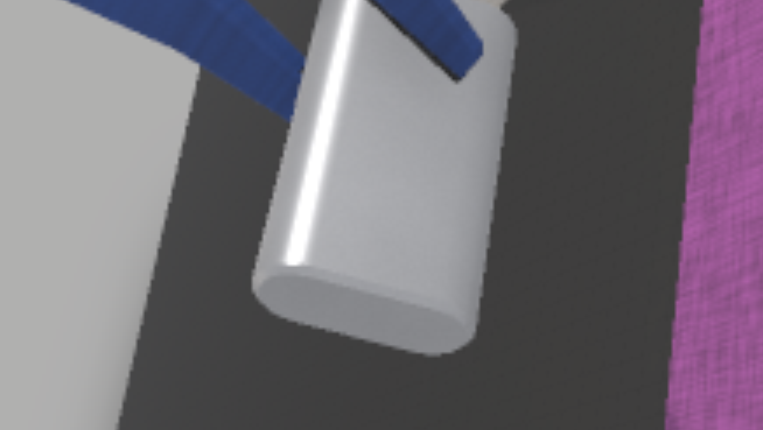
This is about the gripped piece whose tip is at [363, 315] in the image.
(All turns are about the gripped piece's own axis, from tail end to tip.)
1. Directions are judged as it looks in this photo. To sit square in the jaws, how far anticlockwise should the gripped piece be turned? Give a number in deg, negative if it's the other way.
-17
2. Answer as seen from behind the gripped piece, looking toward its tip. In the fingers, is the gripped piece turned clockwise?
yes
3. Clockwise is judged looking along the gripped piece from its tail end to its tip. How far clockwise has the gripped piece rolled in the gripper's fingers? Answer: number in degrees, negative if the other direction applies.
+17
